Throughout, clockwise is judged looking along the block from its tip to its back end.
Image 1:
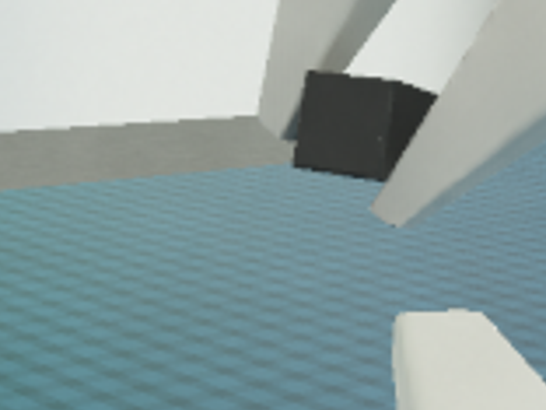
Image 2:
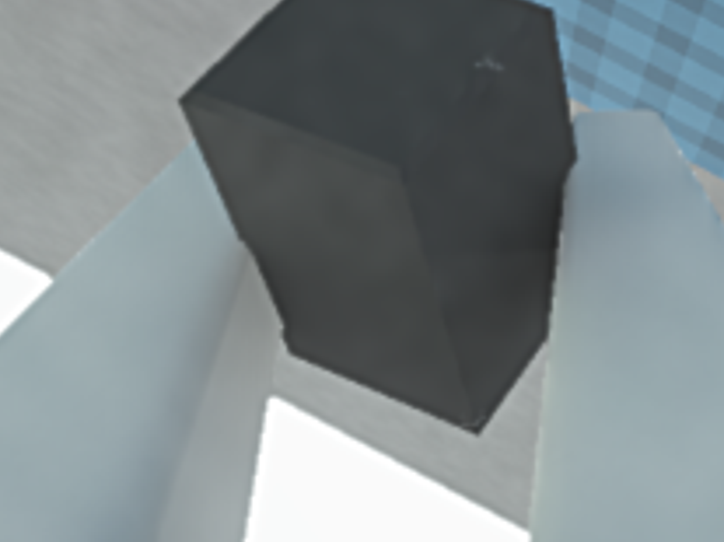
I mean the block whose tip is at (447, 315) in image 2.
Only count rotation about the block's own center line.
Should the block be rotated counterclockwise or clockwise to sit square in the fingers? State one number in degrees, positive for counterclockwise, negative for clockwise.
-28
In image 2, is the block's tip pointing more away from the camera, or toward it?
Away
